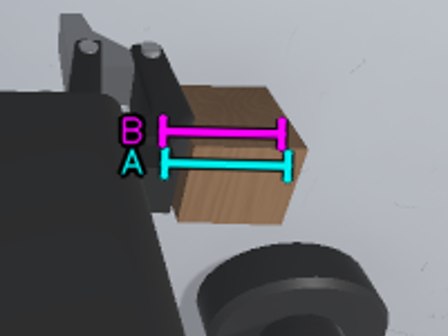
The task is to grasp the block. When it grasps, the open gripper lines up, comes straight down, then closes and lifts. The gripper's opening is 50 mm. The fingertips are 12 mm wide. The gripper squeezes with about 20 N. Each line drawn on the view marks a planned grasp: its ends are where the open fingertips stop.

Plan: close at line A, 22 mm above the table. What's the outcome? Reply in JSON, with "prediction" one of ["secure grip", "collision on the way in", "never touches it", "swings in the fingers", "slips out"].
{"prediction": "secure grip"}
